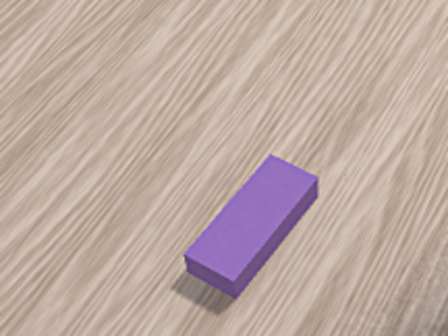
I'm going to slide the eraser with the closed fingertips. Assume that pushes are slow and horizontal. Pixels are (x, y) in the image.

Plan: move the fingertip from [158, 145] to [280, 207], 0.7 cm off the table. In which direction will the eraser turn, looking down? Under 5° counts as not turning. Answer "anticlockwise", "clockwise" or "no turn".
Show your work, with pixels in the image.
In the image, it goes mostly right.
The center of mass is at [254, 223].
The push's line passes above the center of mass.
Pushing right, above the center of mass, turns it clockwise.
Answer: clockwise
